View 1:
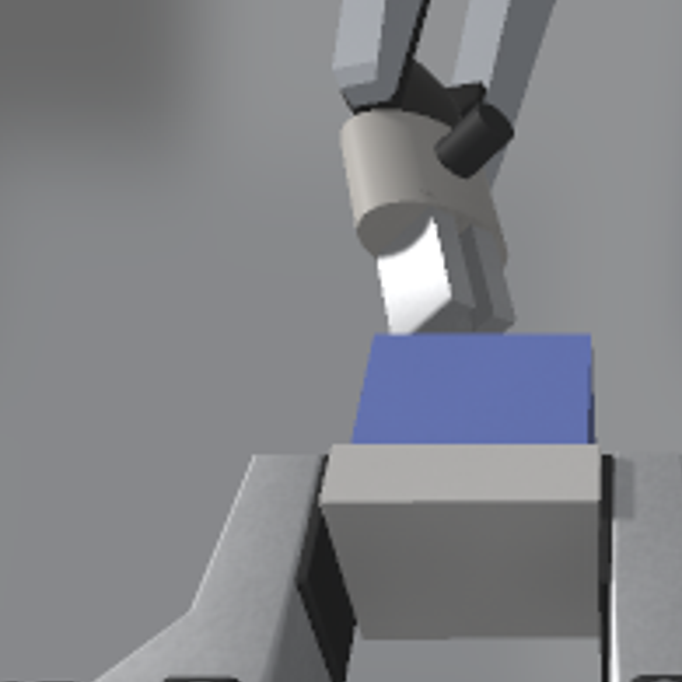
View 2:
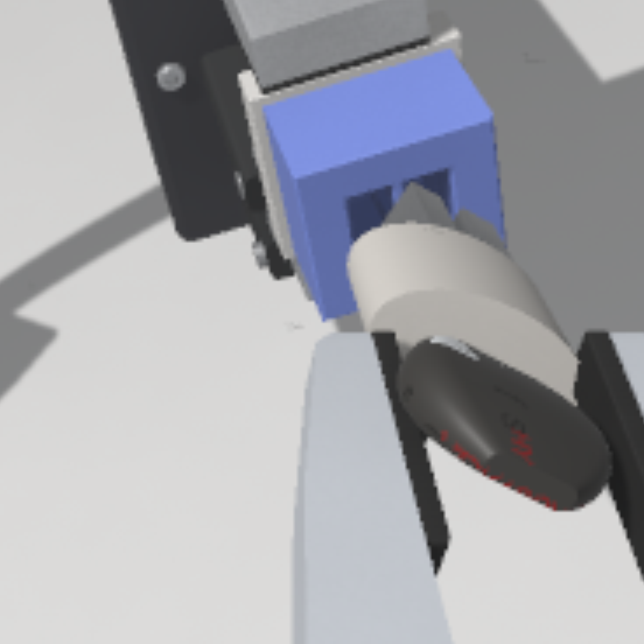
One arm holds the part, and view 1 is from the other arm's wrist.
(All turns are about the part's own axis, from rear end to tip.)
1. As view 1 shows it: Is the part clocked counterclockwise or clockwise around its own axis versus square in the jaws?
Counterclockwise
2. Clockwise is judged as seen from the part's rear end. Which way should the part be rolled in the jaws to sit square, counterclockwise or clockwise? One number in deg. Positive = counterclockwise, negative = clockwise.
26
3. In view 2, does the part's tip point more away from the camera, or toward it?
Away
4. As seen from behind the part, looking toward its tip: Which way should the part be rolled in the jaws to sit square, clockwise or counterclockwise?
Counterclockwise
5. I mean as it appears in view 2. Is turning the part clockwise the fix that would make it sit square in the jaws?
No
